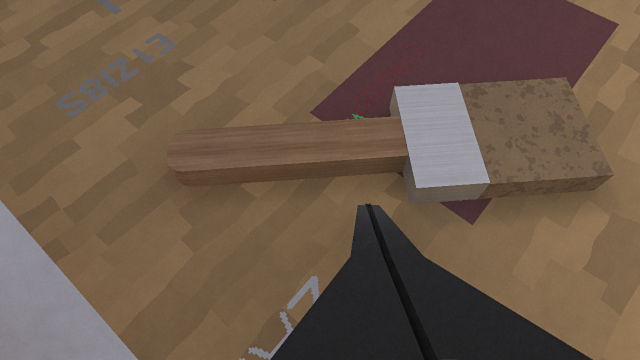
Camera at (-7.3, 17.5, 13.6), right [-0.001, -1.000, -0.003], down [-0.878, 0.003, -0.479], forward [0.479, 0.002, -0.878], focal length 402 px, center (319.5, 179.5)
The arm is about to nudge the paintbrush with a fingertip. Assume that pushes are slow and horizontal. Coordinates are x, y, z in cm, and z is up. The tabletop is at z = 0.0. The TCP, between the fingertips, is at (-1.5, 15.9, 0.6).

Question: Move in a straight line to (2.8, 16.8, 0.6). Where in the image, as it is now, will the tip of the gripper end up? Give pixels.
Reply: (337, 115)

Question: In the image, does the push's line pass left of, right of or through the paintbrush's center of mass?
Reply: Left of it

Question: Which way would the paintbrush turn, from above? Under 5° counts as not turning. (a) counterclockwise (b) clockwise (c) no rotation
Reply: b
